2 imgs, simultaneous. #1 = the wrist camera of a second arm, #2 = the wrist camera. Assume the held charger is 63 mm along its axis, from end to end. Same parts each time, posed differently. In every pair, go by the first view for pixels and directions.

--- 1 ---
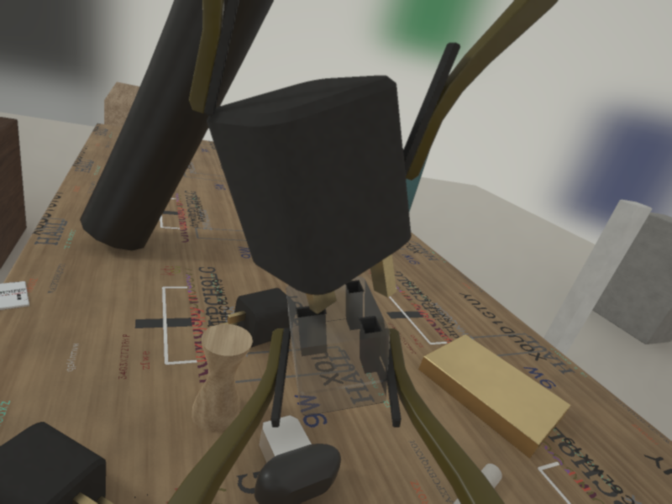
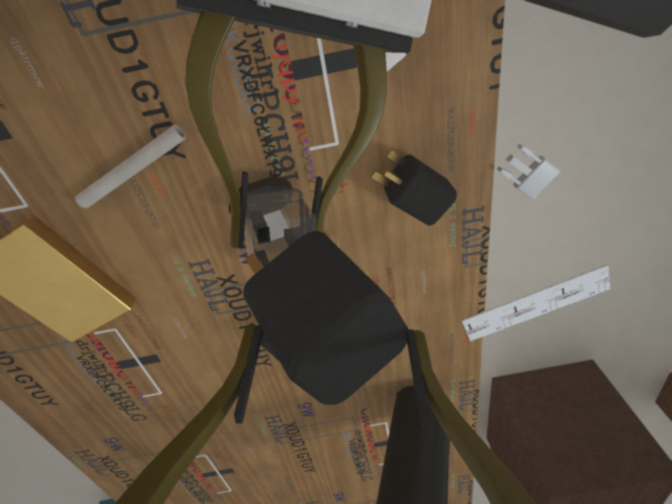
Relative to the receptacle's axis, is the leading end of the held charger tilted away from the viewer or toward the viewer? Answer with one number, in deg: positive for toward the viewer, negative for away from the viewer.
-1.5

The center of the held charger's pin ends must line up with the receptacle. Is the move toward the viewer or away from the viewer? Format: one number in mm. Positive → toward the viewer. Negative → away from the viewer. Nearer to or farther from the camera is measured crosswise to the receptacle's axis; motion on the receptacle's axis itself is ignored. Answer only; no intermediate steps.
1.5
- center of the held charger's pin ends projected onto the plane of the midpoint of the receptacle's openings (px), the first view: [341, 304]

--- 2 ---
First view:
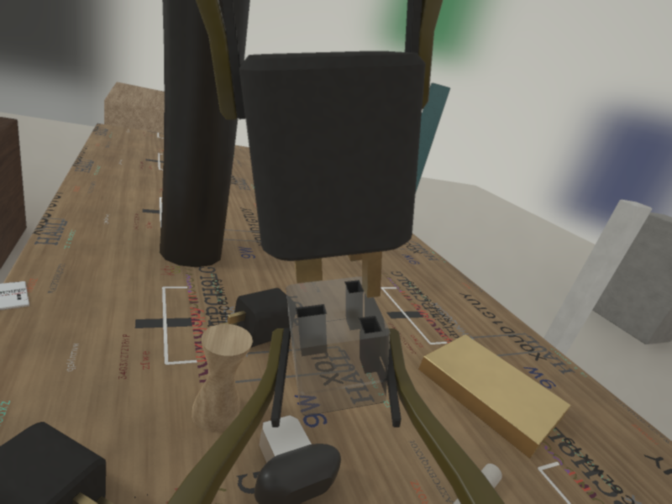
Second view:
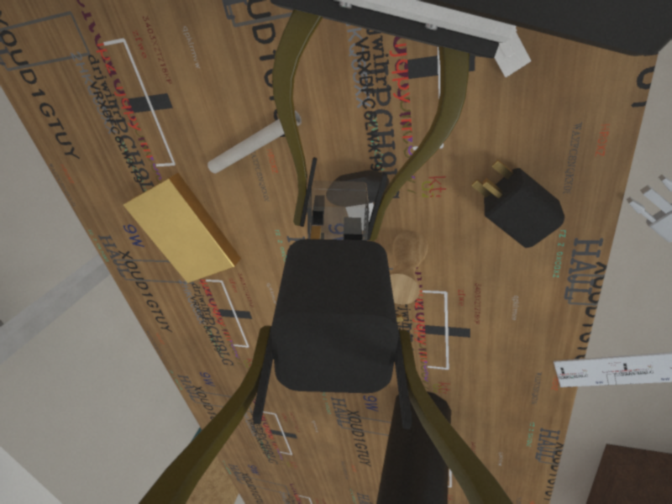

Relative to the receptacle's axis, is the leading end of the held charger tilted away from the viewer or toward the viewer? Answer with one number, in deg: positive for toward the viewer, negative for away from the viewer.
0.0

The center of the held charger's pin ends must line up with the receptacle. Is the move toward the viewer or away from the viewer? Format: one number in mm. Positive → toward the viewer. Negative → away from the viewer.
0.0
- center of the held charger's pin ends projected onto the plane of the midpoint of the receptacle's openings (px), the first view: [333, 307]

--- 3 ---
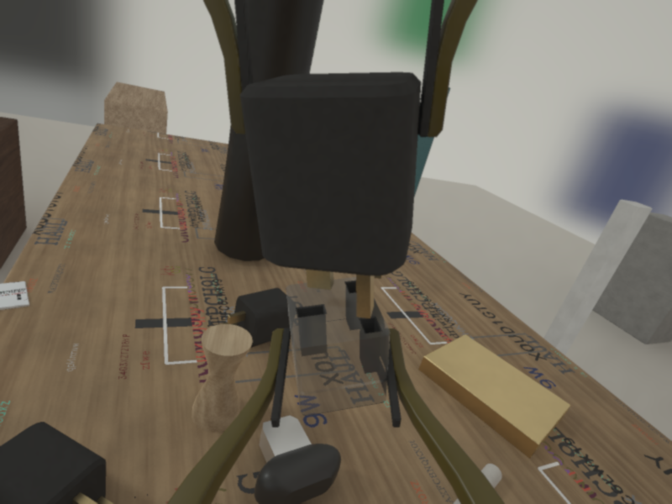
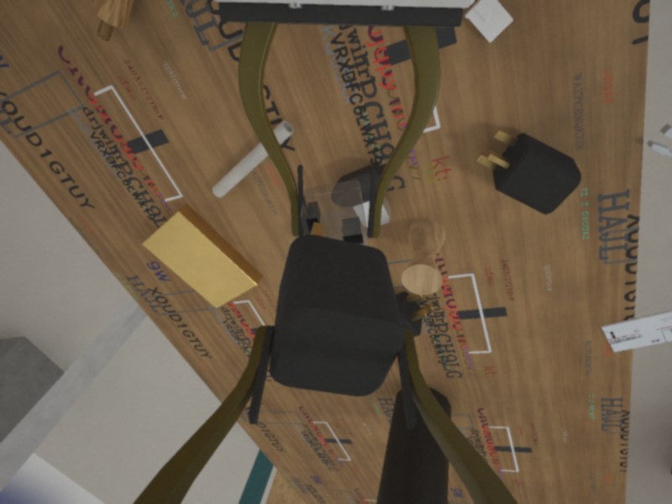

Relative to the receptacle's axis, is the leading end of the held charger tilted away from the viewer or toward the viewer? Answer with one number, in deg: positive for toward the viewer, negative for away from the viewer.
-0.1

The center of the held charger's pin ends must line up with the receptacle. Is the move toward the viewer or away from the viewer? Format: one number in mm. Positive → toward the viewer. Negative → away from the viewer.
1.6
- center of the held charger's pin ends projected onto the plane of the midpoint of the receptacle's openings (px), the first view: [343, 304]
